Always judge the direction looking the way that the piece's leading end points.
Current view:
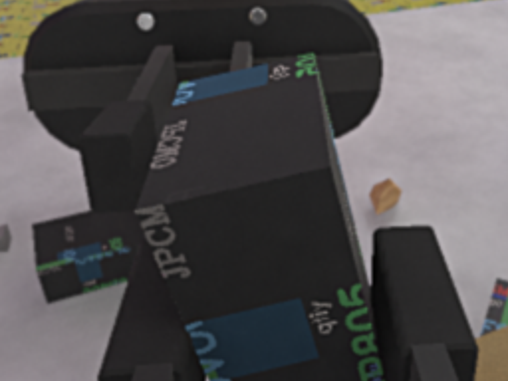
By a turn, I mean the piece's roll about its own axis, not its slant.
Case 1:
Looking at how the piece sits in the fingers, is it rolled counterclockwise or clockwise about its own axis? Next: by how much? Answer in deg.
Counterclockwise, 12°
